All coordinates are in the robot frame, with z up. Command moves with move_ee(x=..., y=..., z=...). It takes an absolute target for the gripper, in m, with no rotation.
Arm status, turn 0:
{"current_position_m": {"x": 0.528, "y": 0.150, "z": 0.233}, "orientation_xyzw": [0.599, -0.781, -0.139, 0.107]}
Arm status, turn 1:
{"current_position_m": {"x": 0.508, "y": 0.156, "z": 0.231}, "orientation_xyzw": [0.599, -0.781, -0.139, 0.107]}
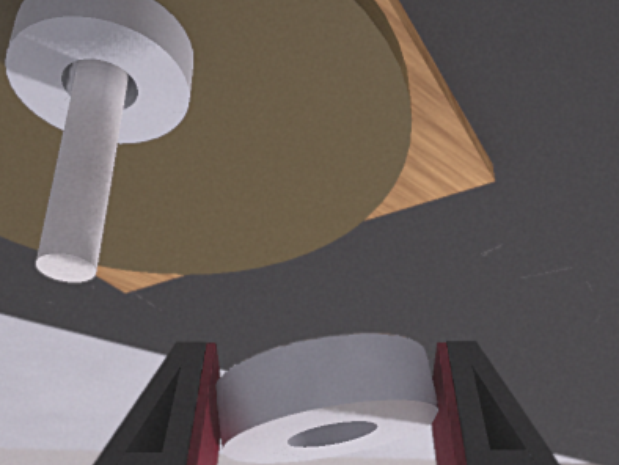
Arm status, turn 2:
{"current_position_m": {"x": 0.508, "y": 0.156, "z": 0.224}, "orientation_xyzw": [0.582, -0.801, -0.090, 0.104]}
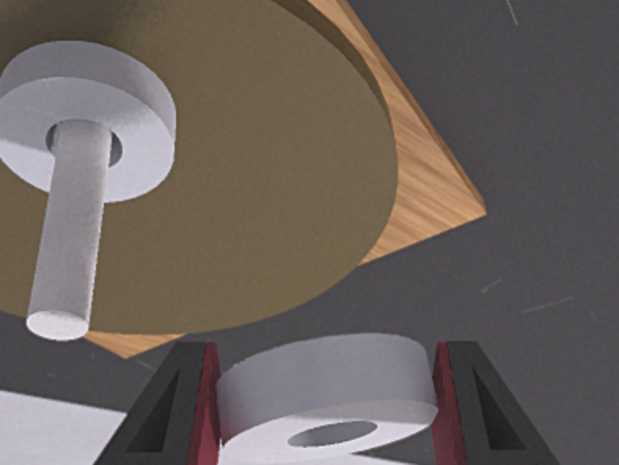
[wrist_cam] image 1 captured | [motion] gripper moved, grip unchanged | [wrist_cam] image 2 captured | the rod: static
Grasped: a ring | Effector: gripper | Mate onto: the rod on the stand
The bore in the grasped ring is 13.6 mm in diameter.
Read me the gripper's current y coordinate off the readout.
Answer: 0.156
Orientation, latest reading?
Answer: [0.582, -0.801, -0.090, 0.104]
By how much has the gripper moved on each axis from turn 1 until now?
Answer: {"x": 0.000, "y": 0.000, "z": -0.007}
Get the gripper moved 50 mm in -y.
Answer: move_ee(x=0.508, y=0.106, z=0.224)
